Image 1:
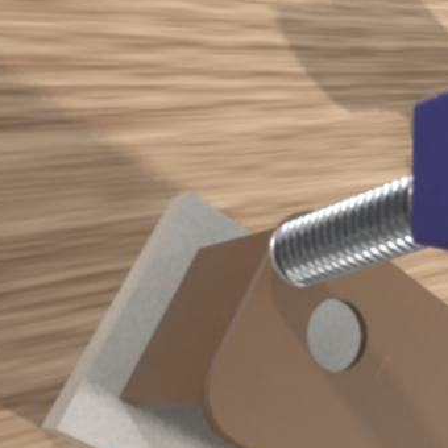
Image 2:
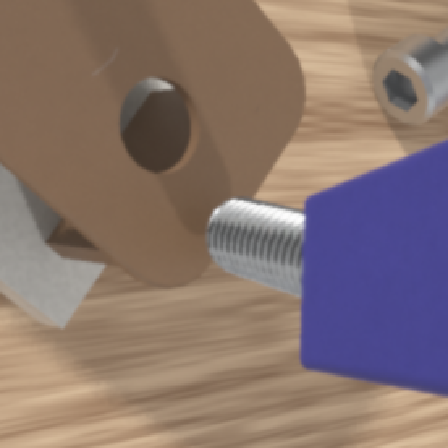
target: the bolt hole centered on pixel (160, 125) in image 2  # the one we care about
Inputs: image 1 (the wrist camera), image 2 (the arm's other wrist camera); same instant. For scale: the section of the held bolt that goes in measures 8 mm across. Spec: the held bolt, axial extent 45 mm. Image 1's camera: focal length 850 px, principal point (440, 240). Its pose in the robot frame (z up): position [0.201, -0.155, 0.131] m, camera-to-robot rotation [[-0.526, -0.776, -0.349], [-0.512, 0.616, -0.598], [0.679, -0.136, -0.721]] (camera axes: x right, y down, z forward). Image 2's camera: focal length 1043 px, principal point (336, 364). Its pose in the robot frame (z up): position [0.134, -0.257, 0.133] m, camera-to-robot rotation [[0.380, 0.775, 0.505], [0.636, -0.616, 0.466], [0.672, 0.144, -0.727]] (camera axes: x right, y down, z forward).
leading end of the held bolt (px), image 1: (294, 254)
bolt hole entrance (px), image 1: (338, 335)
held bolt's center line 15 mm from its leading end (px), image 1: (383, 224)
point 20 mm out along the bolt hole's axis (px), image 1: (445, 324)
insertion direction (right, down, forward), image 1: [-0.68, 0.14, 0.72]
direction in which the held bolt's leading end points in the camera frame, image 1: [-0.75, 0.23, 0.62]
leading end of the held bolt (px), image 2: (238, 235)
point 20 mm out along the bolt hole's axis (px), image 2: (288, 120)
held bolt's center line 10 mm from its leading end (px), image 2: (289, 249)
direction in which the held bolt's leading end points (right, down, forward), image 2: [-0.57, -0.24, 0.79]
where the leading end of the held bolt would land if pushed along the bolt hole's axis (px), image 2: (217, 233)
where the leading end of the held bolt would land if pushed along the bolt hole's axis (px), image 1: (278, 258)

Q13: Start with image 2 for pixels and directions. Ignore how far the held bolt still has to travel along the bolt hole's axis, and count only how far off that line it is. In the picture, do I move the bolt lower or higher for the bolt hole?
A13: Move it higher in the picture.

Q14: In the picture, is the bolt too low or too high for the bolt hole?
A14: It's too low in the picture.

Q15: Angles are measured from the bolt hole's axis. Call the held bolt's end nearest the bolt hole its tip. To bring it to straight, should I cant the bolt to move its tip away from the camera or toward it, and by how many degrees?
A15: Tip toward the camera, 7°

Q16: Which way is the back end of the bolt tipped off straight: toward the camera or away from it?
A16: The back end is tipped toward the camera.

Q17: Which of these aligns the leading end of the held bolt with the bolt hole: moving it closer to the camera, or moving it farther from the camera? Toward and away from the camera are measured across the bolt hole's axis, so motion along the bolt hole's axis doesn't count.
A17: closer

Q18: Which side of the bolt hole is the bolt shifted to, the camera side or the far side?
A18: The far side, 7.1 mm.

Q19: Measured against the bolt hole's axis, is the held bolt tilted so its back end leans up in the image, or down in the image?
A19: down
